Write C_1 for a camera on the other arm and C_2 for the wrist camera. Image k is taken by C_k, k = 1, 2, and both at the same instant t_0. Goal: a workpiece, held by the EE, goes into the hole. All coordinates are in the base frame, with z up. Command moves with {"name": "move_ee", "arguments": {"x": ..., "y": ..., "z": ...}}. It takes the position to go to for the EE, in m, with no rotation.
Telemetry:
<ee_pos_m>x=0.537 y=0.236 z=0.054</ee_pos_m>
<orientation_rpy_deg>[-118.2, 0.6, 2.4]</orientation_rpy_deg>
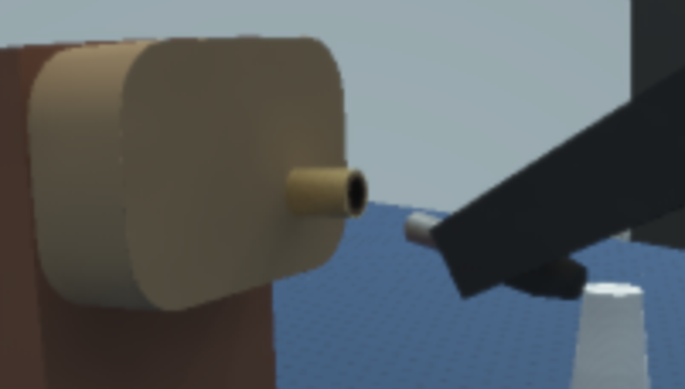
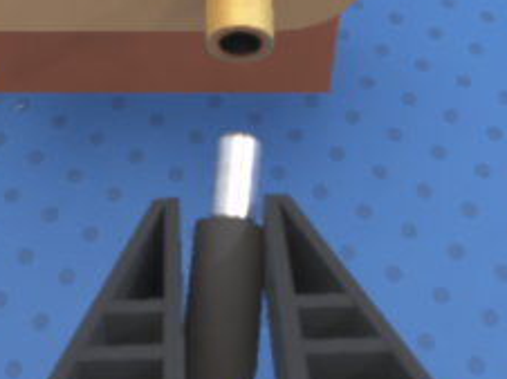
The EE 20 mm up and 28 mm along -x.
{"name": "move_ee", "arguments": {"x": 0.509, "y": 0.236, "z": 0.074}}
